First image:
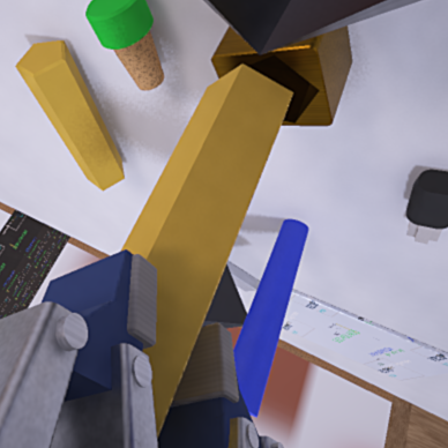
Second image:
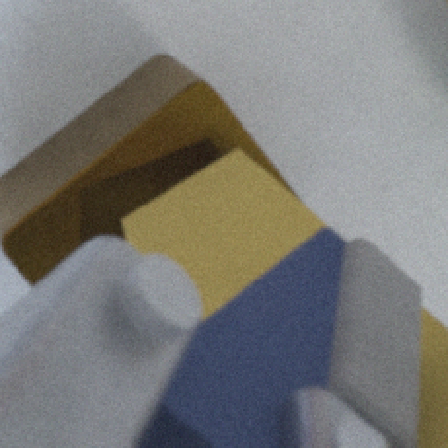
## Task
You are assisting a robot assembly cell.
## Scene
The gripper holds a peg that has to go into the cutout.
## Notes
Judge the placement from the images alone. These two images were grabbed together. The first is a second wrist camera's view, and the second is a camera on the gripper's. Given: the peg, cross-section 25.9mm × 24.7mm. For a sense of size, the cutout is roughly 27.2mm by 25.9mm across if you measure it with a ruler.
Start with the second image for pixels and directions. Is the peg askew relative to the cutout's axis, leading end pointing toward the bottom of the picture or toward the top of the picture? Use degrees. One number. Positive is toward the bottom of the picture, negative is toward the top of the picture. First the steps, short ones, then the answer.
Leading end at [222, 256]
10 mm back along its center line: [240, 278]
If it were straight, that would be at [240, 278]
The difference has a component of 0.1 px toward the top of the picture
At about 8.51 px/mm, that's 0.1 / 8.51 = 0.0 mm
Its tail end leans asin(0.0 / 10) = 0° that way
Answer: 0

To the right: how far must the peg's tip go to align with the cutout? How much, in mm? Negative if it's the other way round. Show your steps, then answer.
Leading end at [222, 256], cutout at [175, 247]
Gap along the axis ≈ 5.2 mm
Pushed straight in, it lands at [213, 245]
Its miss has a component of 38.5 px to the right
Scale that way ≈ 7.96 px/mm
Offset = 38.5 / 7.96 = 4.8 mm
Answer: -4.8

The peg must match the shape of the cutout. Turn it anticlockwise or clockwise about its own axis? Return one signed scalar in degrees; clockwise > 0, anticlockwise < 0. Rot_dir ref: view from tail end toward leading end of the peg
10

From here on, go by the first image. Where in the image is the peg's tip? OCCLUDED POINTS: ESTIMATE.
[251, 97]

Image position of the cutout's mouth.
[271, 92]

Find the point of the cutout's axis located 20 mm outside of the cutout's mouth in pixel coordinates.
[249, 141]

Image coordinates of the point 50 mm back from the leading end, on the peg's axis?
[186, 240]

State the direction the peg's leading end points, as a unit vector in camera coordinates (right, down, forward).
[0.42, -0.80, 0.43]

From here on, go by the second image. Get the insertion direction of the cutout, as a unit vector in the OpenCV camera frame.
[-0.35, -0.04, 0.94]

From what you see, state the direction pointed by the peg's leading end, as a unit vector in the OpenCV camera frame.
[-0.34, -0.04, 0.94]

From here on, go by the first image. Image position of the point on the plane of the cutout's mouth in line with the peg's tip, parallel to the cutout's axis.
[256, 85]
